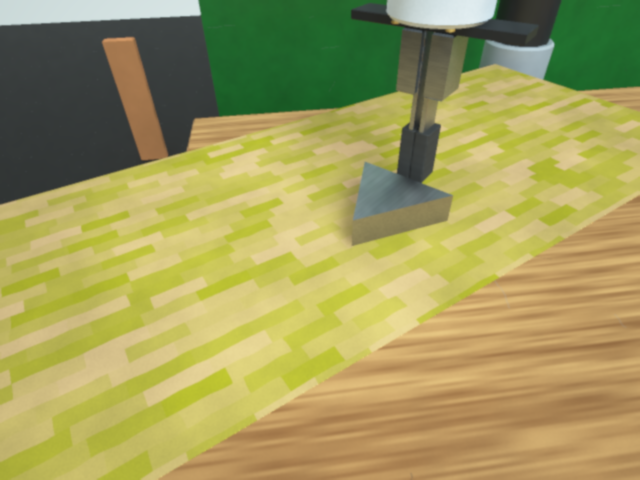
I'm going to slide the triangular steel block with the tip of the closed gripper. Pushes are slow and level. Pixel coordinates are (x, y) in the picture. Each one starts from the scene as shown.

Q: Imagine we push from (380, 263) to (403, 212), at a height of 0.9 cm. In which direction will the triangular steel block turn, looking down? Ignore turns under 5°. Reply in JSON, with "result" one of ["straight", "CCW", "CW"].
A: {"result": "CCW"}

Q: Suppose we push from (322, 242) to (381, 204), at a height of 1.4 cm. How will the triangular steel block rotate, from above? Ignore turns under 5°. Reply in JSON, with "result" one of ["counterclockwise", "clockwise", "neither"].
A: {"result": "counterclockwise"}

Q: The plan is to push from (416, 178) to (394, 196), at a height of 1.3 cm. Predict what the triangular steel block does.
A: It slides along with almost no turn.

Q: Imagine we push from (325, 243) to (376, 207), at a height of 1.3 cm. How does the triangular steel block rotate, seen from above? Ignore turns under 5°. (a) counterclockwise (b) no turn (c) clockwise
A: a

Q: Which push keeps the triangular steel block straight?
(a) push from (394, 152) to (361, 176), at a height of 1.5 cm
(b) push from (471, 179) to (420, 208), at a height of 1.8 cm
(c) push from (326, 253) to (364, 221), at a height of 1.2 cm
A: (c)

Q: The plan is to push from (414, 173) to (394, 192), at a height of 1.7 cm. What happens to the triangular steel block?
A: It slides along with almost no turn.

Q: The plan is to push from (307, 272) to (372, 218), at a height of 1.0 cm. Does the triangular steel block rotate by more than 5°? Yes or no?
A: No
